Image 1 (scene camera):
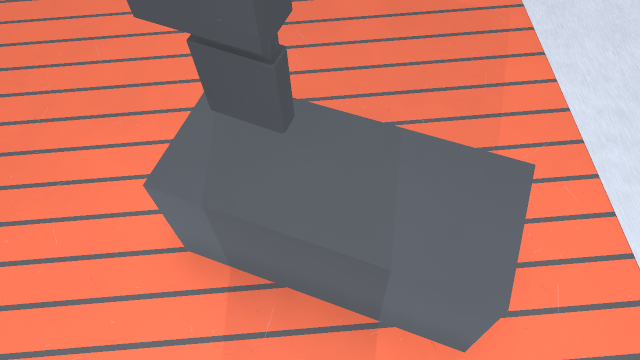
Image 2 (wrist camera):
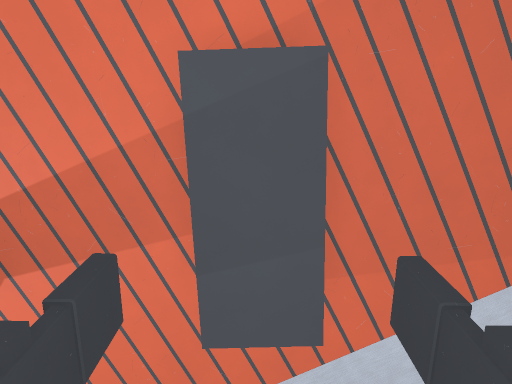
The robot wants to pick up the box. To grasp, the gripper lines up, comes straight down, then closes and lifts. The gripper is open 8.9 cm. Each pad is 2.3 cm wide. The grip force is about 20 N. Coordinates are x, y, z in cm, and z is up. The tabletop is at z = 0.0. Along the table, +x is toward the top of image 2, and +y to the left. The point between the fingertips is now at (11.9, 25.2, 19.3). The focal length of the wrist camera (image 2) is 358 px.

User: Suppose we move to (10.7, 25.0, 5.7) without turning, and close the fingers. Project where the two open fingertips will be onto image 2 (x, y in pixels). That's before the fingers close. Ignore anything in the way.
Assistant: (195, 204) and (322, 205)

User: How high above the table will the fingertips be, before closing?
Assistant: 5.7 cm

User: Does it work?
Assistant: Yes.

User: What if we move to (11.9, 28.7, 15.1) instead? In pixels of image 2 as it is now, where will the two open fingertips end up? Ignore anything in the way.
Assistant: (76, 239) and (278, 241)

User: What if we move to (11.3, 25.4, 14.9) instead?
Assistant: (152, 251) and (350, 253)

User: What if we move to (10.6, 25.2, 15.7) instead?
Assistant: (154, 272) and (359, 274)

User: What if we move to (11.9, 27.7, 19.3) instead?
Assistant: (43, 288) and (315, 291)

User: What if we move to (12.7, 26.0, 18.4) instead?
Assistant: (103, 253) and (360, 255)

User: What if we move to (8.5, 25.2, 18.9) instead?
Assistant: (133, 369) and (380, 371)

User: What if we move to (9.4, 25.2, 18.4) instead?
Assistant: (135, 337) and (378, 340)
